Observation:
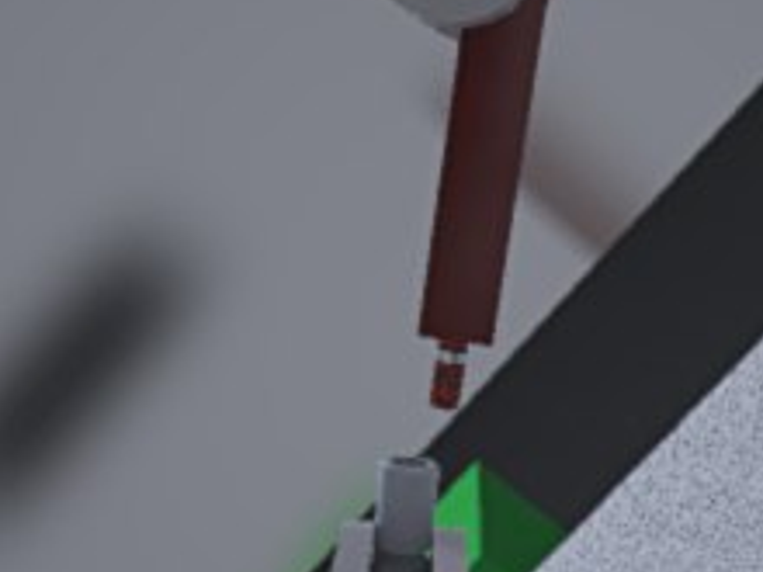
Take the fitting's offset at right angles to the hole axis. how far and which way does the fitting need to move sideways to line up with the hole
3 mm left
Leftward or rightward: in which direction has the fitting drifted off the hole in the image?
Rightward
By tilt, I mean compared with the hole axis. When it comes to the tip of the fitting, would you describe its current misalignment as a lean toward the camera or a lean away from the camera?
Away
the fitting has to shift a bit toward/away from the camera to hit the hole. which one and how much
toward, 7 mm
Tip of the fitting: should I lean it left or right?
Right.
